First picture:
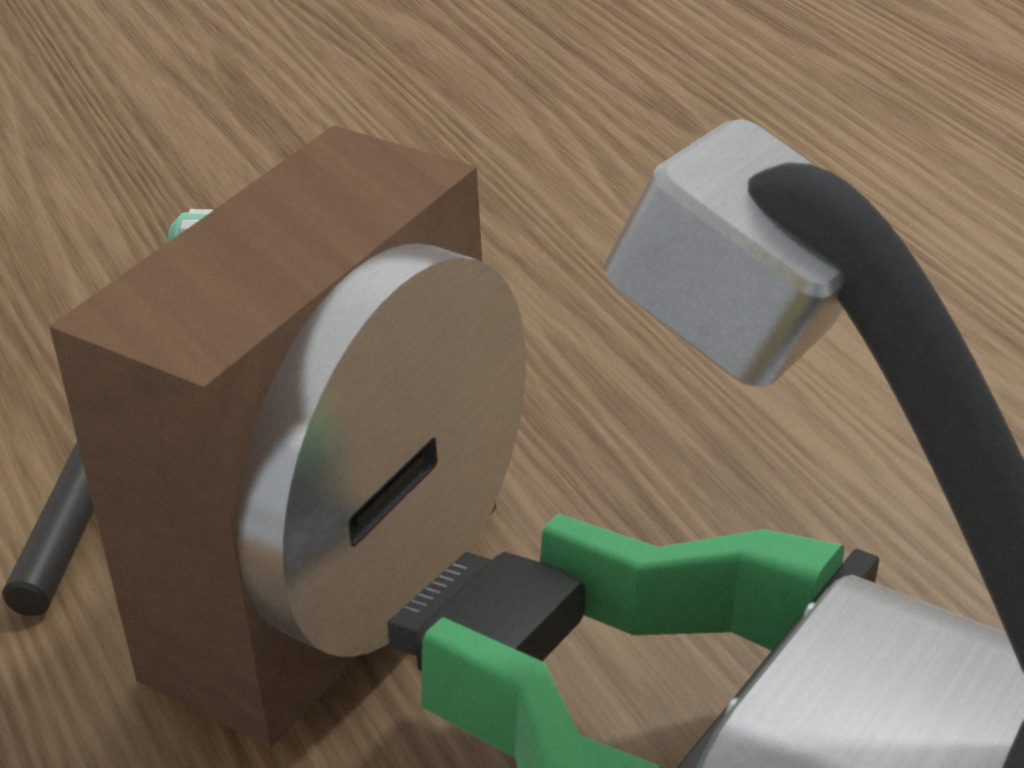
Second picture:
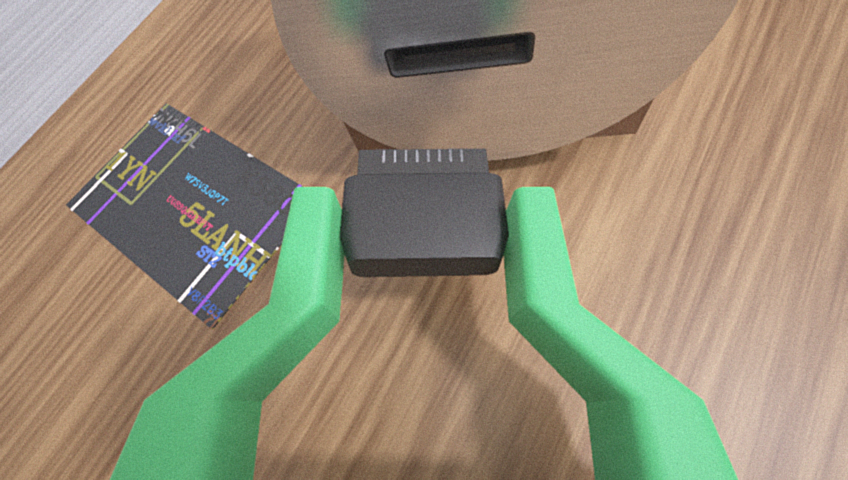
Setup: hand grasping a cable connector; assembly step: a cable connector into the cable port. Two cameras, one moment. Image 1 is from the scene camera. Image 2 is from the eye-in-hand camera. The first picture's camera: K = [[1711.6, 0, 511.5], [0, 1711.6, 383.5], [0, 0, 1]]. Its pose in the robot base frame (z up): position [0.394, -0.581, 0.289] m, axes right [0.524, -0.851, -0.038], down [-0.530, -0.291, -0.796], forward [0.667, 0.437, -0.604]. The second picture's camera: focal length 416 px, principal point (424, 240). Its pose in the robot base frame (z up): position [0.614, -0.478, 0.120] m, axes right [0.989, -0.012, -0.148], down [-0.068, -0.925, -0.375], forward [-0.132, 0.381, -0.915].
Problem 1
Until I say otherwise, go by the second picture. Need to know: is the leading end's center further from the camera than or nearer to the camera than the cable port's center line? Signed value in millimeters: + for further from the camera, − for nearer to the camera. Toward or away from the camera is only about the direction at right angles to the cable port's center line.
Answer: 16.7
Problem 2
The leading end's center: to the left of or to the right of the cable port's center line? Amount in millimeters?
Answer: left, 8.7 mm
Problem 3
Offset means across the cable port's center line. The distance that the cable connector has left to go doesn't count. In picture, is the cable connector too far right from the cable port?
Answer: No
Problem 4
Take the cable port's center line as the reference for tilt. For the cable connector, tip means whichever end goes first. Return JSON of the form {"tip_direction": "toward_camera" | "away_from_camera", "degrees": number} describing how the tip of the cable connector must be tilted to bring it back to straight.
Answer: {"tip_direction": "toward_camera", "degrees": 5}
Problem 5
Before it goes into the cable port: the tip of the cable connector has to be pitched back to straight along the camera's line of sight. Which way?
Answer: Toward the lens
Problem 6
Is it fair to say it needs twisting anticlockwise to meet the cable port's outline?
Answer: Yes
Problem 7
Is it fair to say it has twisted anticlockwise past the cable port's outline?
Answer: No
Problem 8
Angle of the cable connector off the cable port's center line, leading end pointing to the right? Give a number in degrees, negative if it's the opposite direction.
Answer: -1
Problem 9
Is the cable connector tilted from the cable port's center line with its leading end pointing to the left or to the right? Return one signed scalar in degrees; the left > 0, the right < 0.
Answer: 1
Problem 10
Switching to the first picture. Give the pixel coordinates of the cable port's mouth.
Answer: (394, 490)
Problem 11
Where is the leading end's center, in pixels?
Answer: (428, 597)
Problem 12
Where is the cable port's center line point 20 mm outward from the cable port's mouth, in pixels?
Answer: (472, 522)
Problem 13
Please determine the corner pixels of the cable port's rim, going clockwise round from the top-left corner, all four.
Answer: (349, 519), (434, 437), (436, 463), (352, 546)
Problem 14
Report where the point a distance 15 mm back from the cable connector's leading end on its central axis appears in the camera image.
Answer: (488, 617)
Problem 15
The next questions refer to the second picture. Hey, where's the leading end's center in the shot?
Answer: (422, 157)
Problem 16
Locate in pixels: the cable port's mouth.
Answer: (458, 56)
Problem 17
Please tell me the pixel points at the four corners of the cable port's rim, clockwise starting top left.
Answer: (385, 51), (533, 33), (530, 61), (393, 76)
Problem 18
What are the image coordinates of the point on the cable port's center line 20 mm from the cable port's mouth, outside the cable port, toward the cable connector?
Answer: (461, 132)
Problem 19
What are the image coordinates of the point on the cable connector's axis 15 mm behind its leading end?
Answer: (423, 210)
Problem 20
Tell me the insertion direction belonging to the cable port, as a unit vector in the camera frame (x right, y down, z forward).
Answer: [0.00, -0.93, 0.38]
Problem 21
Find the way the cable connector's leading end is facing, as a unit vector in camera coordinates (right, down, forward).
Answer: [-0.02, -0.89, 0.46]
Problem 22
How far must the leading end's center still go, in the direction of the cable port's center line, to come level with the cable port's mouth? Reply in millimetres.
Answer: 14.6 mm
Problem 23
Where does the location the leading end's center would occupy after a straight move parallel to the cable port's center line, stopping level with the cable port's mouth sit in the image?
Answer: (422, 108)
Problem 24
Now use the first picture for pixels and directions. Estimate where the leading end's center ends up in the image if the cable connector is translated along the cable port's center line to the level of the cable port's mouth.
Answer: (372, 573)
